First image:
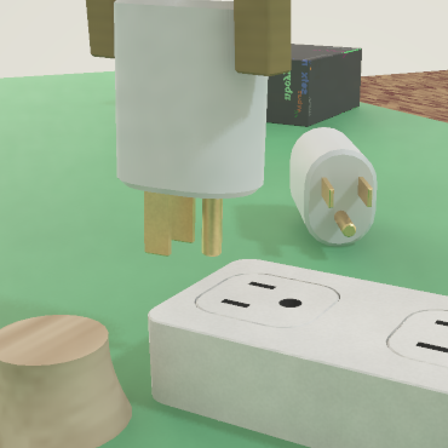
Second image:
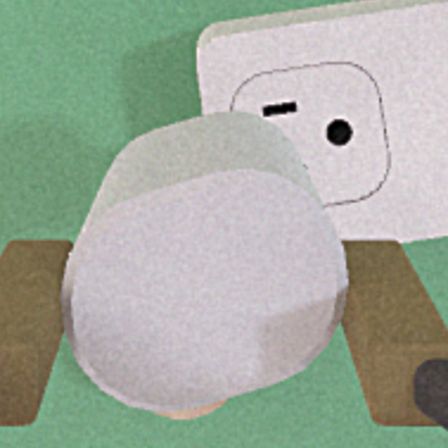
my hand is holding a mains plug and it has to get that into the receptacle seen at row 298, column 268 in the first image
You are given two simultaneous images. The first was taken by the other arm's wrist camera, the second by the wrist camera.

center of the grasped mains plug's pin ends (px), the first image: (189, 250)
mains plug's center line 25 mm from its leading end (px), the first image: (190, 147)
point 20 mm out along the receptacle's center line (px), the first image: (268, 216)
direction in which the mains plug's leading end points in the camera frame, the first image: [-0.05, 0.94, 0.33]
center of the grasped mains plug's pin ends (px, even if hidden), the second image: (203, 168)
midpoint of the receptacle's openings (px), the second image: (309, 137)
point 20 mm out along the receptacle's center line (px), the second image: (325, 169)
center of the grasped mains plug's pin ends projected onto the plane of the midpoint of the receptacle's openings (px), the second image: (203, 155)
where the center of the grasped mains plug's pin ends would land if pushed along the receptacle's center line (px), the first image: (190, 282)
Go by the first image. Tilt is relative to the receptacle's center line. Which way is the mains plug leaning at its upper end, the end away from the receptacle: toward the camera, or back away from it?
Back away from it
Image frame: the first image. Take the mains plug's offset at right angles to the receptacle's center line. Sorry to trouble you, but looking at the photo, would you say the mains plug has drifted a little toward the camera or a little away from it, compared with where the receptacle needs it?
away
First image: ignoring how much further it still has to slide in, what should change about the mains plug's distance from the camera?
make it closer
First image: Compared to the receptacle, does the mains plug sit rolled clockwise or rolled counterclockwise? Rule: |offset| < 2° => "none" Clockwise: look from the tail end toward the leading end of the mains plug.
counterclockwise
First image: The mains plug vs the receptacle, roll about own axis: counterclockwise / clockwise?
counterclockwise
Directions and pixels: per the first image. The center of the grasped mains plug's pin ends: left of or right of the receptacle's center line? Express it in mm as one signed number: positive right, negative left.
-19
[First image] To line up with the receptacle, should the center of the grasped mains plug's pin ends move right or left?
right
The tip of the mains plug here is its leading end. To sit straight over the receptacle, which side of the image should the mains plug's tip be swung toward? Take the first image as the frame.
Right
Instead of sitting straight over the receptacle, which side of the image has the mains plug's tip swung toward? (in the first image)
Left
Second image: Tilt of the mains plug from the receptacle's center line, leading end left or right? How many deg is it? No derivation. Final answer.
left, 1°
